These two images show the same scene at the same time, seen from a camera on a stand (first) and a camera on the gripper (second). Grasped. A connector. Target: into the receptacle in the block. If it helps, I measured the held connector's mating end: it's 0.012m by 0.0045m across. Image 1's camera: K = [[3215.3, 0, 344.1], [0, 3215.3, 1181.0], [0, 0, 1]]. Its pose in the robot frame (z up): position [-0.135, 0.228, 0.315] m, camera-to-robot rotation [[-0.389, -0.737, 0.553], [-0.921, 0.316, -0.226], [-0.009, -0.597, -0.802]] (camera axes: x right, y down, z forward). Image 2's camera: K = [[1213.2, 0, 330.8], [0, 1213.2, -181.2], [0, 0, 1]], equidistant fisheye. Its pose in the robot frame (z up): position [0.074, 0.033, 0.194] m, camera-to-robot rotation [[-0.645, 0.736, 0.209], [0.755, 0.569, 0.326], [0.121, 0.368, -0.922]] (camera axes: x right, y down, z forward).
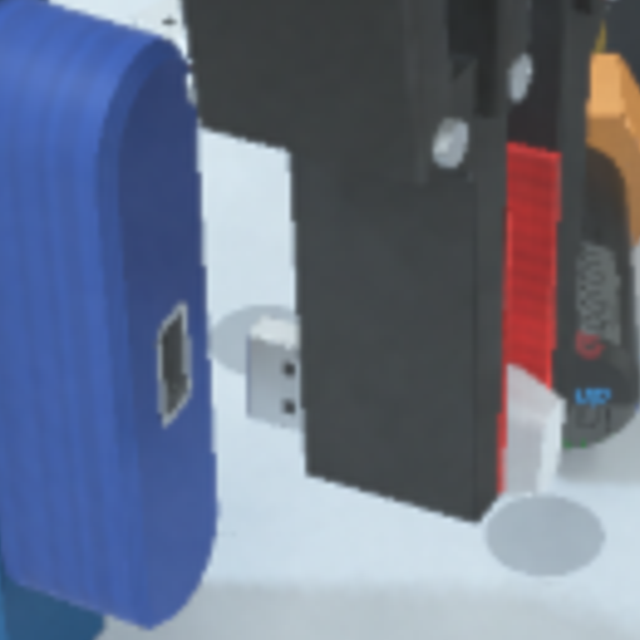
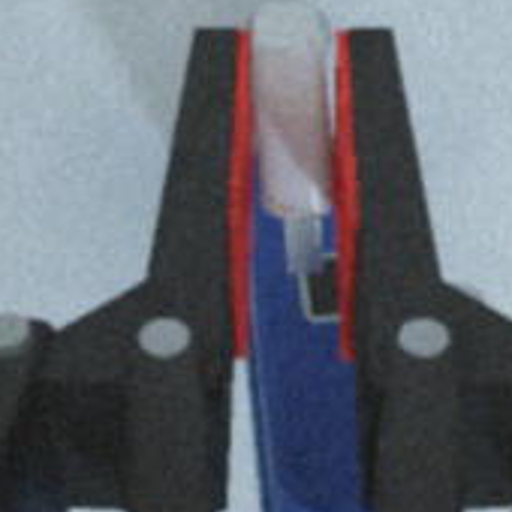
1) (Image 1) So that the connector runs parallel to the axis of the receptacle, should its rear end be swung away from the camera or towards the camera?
Towards
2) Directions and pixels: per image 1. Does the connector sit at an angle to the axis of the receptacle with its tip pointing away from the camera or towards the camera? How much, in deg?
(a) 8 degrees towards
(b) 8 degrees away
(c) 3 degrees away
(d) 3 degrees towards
d
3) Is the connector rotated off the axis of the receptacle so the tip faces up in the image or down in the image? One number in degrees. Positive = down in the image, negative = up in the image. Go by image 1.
+3
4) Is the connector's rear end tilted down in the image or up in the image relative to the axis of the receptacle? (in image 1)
Up
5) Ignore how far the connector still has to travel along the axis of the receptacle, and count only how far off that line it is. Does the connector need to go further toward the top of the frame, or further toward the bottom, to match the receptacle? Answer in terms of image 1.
Further toward the bottom
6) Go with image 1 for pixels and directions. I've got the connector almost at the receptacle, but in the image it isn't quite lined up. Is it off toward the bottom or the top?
top
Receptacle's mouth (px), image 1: [173, 364]
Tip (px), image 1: [253, 366]
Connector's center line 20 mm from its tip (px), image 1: [406, 408]
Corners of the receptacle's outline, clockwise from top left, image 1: [181, 309], [186, 393], [165, 419], [160, 334]
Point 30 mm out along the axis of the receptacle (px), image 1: [394, 438]
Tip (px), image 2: [305, 246]
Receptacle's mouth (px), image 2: [325, 286]
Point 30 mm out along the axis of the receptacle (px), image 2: [326, 127]
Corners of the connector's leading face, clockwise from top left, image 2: [290, 220], [320, 218], [322, 273], [290, 275]
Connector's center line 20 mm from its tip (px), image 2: [295, 137]
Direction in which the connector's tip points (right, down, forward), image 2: [0.06, 0.92, 0.38]
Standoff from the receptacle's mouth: 9.4 mm
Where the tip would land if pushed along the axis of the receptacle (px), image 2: [305, 292]
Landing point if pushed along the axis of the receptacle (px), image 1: [185, 344]
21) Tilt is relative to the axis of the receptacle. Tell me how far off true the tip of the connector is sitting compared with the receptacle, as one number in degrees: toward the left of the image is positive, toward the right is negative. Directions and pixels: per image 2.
-4°
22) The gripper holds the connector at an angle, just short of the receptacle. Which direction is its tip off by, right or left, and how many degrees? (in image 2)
Right, 4 degrees
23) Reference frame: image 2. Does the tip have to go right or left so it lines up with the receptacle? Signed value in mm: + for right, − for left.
+2.9
